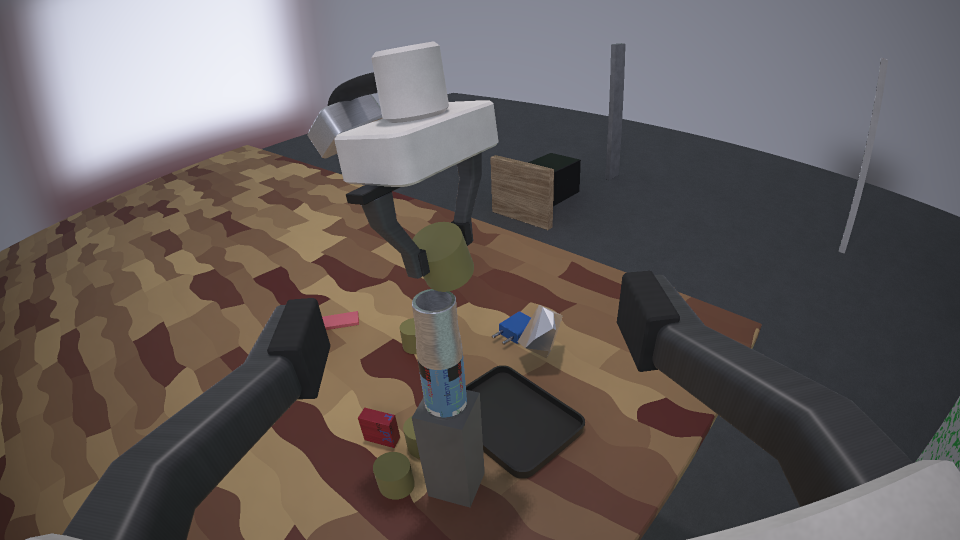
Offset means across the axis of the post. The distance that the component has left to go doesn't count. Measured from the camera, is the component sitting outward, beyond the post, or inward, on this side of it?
Outward
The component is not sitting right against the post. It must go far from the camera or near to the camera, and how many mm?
Near to the camera, by 15.1 mm.
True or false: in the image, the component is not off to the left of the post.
True
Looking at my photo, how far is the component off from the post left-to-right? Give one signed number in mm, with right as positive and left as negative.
+12.8 mm
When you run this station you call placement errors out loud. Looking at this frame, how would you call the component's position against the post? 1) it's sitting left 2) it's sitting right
2
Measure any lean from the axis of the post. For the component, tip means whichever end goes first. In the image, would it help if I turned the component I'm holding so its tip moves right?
No
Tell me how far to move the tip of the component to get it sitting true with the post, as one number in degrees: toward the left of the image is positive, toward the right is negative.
13.6°
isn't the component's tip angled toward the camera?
no
